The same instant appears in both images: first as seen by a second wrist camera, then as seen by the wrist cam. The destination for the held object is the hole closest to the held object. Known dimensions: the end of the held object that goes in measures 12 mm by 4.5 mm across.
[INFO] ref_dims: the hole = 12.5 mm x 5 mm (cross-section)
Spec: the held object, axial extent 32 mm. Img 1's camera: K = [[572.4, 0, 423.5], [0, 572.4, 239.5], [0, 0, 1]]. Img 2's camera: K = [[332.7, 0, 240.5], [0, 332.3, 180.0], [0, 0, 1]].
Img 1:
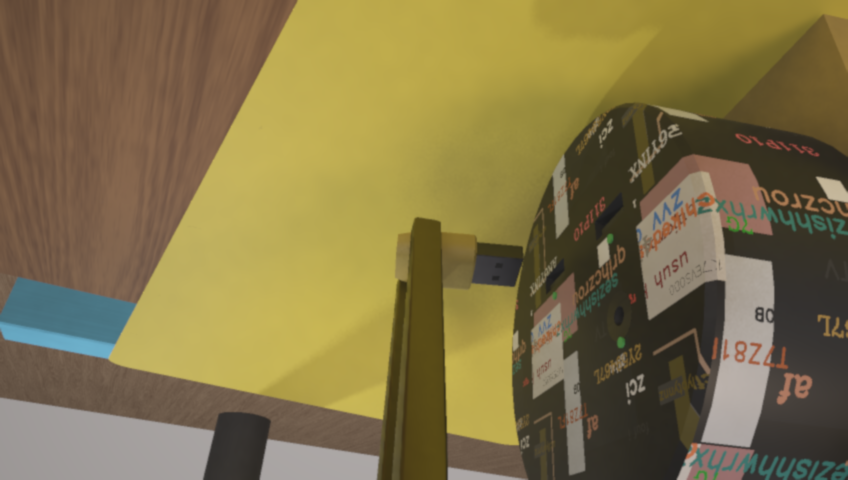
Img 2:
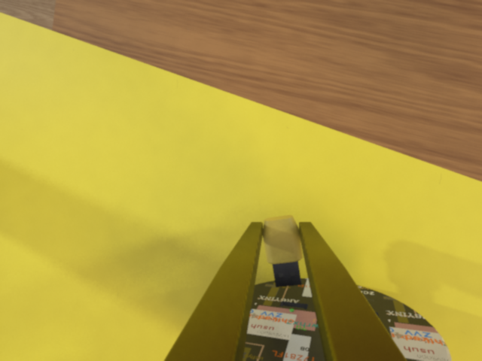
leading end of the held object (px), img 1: (518, 267)
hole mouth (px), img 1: (554, 276)
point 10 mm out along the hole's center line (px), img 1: (516, 271)
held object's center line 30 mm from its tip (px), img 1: (403, 257)
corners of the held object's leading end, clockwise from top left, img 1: (522, 245), (523, 259), (514, 287), (514, 274)
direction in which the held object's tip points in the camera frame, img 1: [1.00, 0.09, 0.01]
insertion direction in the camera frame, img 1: [0.98, 0.15, 0.13]
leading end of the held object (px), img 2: (288, 284)
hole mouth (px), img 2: (293, 305)
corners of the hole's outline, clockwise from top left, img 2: (281, 300), (308, 304), (306, 309), (279, 306)
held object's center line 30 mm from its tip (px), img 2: (279, 221)
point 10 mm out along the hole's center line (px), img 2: (293, 284)
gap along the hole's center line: 8.5 mm
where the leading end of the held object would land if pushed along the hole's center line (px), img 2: (288, 301)
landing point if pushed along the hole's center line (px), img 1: (550, 271)
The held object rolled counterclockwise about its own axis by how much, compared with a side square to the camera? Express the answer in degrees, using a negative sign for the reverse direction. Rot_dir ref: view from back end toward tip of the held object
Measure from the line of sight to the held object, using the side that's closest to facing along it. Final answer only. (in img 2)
-2
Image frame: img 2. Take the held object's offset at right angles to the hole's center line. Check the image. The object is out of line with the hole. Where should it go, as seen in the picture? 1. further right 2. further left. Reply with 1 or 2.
1
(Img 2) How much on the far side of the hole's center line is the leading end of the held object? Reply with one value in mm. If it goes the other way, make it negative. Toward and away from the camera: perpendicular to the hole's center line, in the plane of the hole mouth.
3.2
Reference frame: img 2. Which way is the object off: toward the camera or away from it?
Away from the camera, 3.2 mm.
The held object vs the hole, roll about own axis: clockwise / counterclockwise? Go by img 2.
counterclockwise
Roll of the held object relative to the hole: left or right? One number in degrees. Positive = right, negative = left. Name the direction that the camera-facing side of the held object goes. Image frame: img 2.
11
